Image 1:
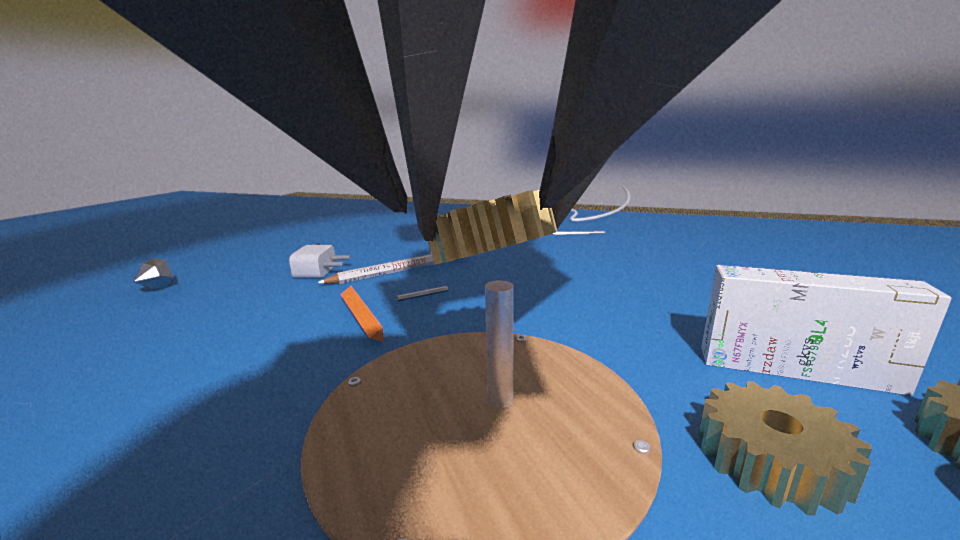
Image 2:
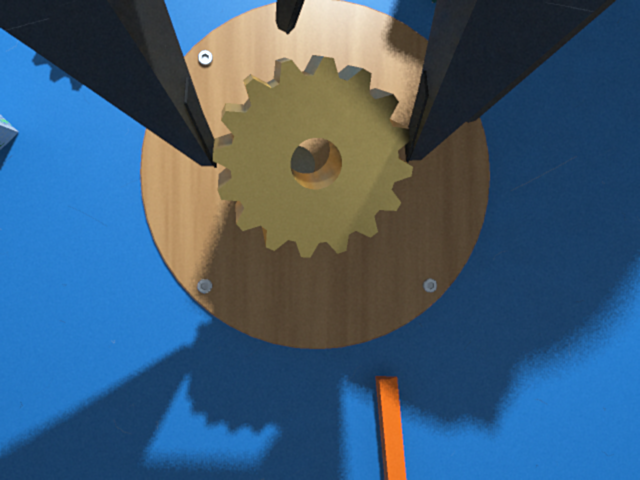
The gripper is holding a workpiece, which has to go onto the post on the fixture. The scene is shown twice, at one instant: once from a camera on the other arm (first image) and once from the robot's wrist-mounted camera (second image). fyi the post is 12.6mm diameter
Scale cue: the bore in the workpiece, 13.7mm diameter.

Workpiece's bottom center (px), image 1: (494, 248)
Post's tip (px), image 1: (499, 285)
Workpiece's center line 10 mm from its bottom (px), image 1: (488, 225)
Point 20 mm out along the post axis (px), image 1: (498, 241)
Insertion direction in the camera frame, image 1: [0.02, 0.94, 0.34]
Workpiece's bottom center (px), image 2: (306, 150)
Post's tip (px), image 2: (295, 164)
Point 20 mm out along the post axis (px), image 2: (297, 155)
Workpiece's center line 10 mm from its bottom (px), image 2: (312, 157)
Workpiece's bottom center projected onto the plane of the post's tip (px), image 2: (304, 159)
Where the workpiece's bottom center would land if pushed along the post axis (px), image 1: (495, 288)
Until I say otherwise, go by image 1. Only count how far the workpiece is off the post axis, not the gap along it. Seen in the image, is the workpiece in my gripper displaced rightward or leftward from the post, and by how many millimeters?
Leftward, 1.7 mm
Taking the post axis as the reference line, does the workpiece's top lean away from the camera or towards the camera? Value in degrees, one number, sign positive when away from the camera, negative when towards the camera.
16
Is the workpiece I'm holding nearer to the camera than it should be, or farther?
It's nearer than it should be.
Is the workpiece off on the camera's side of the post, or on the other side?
the camera's side
